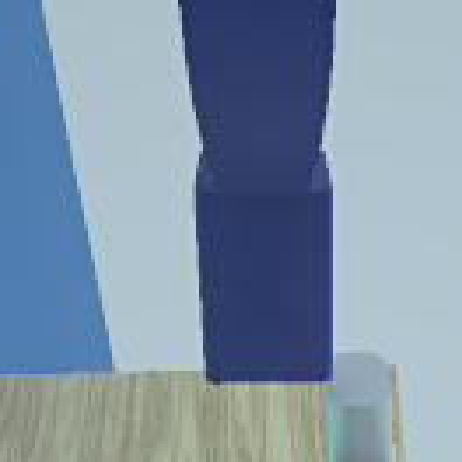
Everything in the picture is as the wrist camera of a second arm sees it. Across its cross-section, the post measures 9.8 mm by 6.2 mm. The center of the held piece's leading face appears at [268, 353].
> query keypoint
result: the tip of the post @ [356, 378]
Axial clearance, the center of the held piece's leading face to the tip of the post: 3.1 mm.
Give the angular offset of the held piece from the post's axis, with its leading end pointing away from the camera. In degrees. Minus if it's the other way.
-8

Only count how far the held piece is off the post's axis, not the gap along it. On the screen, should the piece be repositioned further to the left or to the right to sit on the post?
It should be repositioned further to the right.

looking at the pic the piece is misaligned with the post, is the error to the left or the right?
to the left

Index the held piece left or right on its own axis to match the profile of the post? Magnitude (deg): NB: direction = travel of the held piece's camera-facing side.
2° right

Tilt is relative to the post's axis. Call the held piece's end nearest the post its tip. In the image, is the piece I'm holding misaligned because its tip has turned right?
No

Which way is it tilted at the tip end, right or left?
left

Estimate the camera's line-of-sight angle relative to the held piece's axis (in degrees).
68

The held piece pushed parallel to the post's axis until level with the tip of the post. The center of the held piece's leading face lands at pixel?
[270, 381]

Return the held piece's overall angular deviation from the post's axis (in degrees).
8
